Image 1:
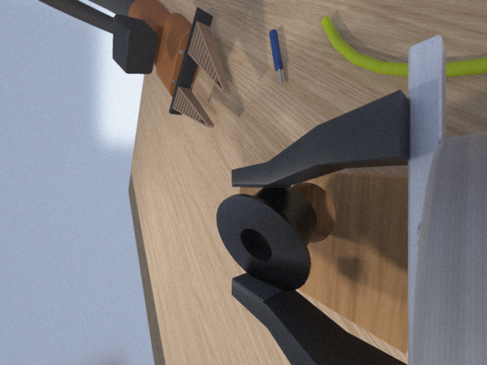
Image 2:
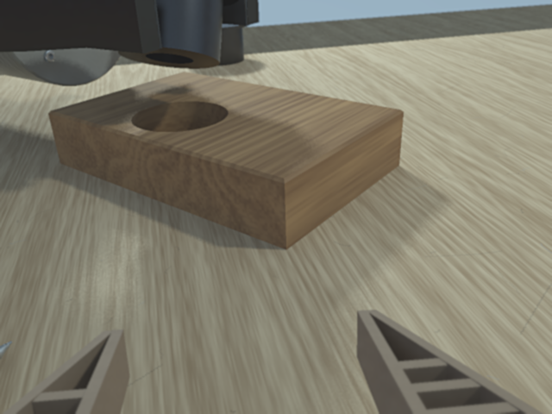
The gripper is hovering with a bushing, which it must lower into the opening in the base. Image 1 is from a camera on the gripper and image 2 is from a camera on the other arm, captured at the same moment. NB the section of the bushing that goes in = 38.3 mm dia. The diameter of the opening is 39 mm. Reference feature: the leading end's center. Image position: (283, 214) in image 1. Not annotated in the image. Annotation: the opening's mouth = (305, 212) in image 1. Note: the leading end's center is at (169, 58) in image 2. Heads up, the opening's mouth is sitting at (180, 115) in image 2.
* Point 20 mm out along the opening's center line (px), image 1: (286, 215)
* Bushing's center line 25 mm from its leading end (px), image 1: (259, 240)
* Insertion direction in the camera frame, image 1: [0.78, 0.00, 0.63]
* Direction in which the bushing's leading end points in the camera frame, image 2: [-0.07, 1.00, 0.07]
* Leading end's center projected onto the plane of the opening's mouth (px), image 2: (177, 116)
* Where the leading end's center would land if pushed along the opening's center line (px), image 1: (306, 210)
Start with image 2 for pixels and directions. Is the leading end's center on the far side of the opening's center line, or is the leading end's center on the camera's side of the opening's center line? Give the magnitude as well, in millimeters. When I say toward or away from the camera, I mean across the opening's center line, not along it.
Camera's side, 0.4 mm
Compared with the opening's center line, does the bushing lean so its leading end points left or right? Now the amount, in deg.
Left, 10.2°
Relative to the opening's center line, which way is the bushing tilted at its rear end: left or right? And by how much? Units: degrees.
Right, 10.2°
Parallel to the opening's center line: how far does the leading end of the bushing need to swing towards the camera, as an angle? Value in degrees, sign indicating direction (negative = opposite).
-22.8
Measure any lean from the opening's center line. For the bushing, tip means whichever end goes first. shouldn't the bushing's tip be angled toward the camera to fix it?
no
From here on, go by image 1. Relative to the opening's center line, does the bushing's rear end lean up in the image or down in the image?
Down
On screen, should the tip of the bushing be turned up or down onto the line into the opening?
down
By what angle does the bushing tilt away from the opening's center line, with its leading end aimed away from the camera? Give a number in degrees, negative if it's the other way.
2.2
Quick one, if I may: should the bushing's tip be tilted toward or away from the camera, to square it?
Toward
